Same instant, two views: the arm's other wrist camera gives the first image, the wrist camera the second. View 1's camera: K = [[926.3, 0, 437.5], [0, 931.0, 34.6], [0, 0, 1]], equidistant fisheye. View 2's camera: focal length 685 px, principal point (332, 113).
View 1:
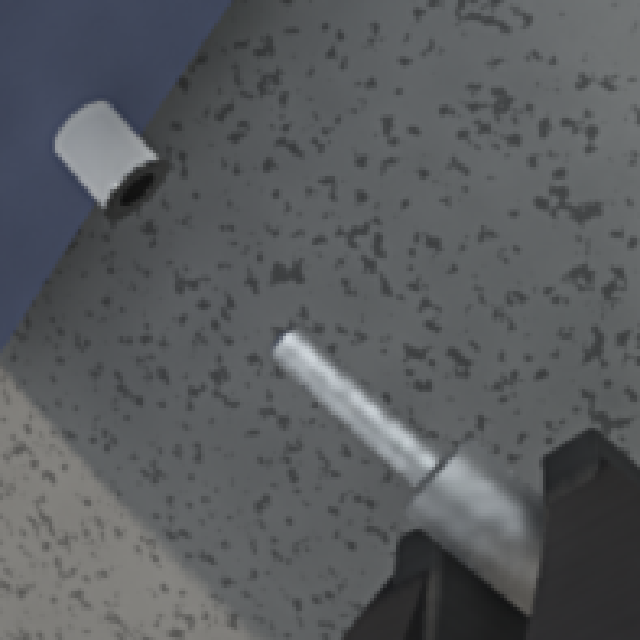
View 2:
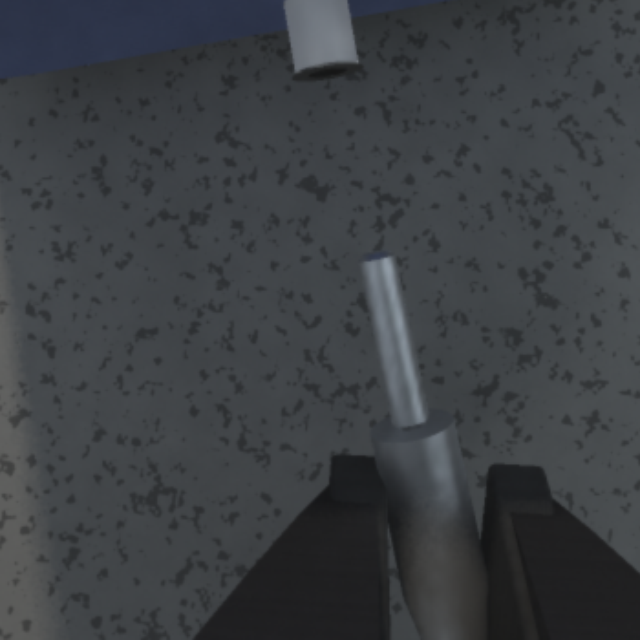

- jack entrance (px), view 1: (136, 189)
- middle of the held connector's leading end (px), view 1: (280, 336)
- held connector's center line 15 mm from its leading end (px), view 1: (408, 451)
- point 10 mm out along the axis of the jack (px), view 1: (204, 263)
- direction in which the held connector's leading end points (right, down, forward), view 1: [-0.75, -0.61, 0.25]
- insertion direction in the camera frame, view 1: [-0.73, -0.63, 0.26]
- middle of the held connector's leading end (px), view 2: (375, 252)
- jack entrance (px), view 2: (327, 72)
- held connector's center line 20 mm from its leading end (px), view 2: (415, 444)
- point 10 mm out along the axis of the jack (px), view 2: (342, 159)
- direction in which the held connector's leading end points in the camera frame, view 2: [-0.20, -0.97, 0.11]
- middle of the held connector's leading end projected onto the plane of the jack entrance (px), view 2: (342, 66)
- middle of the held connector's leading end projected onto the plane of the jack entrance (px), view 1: (132, 178)
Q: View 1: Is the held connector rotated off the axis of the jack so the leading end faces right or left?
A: left
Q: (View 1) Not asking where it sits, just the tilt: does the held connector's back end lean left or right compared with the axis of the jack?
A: right
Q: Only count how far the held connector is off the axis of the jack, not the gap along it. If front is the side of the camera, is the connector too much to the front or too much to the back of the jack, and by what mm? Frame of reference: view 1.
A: Too much to the front, 2.8 mm.
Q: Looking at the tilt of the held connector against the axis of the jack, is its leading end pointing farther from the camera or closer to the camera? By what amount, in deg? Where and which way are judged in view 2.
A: 1° closer
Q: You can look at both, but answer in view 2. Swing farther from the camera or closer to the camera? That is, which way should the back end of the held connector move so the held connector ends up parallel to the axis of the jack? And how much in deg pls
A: 1° closer
